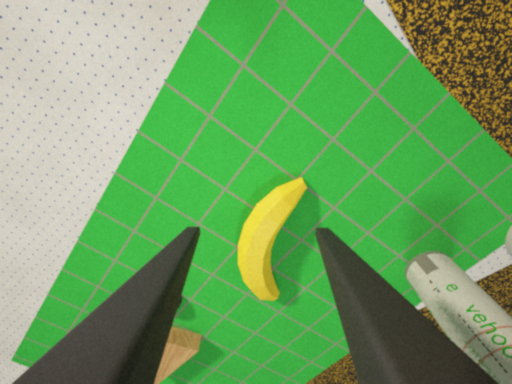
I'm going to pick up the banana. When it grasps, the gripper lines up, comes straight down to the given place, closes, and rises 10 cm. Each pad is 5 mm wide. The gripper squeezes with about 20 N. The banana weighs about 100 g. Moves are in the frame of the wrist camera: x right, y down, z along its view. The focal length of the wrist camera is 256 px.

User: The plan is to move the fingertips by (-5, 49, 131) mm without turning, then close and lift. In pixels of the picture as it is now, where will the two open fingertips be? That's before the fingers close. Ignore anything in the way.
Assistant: (224, 259) and (280, 260)

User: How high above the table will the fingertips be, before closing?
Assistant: 36 mm

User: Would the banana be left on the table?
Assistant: Yes.

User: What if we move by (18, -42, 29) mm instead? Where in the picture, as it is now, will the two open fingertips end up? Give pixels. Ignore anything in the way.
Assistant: (240, 152) and (334, 153)

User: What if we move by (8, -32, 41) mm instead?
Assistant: (226, 171) and (312, 172)
